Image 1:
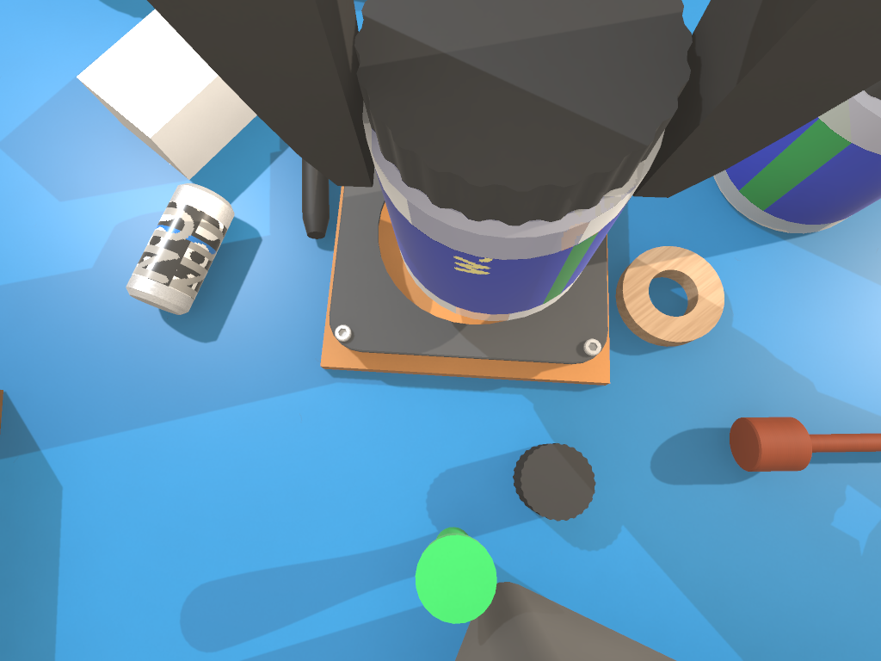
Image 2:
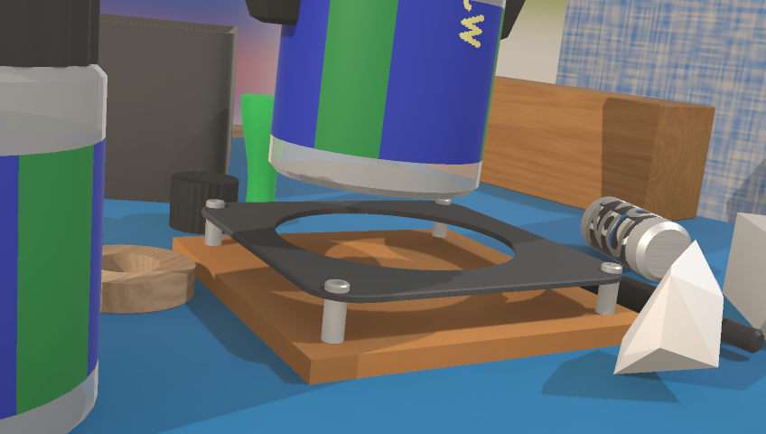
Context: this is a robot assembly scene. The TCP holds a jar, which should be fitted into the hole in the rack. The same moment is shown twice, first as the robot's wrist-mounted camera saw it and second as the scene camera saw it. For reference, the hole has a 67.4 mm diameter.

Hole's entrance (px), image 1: (475, 229)
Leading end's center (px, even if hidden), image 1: (493, 231)
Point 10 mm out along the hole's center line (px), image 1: (477, 216)
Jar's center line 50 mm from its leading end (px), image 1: (507, 130)
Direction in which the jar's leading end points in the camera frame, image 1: [0.04, 0.23, 0.97]
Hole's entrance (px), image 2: (395, 235)
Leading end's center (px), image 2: (373, 178)
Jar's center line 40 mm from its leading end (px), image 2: (391, 33)
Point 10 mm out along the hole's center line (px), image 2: (399, 200)
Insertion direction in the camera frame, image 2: [-0.10, 0.97, 0.21]
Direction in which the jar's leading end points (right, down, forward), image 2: [-0.12, 0.97, 0.19]
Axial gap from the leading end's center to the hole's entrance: 14.9 mm
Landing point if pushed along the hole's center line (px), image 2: (367, 229)
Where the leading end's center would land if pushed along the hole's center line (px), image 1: (489, 250)
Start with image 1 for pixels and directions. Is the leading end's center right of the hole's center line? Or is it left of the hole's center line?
Right
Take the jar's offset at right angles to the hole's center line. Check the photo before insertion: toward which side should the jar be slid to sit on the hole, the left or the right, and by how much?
The left, 5.7 mm
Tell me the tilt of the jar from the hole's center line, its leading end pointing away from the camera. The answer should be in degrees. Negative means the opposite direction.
0
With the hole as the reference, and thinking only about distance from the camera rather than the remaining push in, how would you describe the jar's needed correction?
Further from the camera
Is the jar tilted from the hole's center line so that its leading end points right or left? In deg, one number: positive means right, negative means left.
2
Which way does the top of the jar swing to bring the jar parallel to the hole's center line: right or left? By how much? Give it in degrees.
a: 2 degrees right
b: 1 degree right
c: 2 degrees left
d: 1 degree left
a
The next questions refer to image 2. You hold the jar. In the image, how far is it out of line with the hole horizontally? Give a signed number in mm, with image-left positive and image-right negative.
+7.9 mm
